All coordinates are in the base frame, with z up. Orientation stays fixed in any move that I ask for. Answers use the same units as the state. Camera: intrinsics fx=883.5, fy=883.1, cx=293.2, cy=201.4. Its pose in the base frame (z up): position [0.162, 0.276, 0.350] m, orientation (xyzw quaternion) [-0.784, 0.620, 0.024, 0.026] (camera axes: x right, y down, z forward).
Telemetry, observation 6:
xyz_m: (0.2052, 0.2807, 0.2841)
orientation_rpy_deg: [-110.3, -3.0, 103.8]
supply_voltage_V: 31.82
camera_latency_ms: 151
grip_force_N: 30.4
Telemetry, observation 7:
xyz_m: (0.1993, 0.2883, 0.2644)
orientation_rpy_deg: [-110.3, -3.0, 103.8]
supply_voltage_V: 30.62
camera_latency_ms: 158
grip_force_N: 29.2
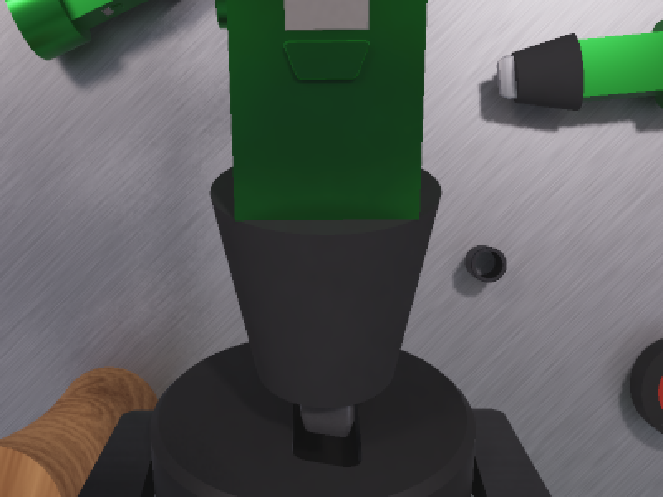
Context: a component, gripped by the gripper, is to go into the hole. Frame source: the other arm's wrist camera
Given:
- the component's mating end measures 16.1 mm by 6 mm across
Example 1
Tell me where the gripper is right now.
(0.1993, 0.2883, 0.2644)
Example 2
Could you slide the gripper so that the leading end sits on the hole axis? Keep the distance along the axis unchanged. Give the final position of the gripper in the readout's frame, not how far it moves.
(0.1993, 0.2883, 0.2644)
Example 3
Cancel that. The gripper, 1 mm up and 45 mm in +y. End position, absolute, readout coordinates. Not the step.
(0.1993, 0.3333, 0.2654)
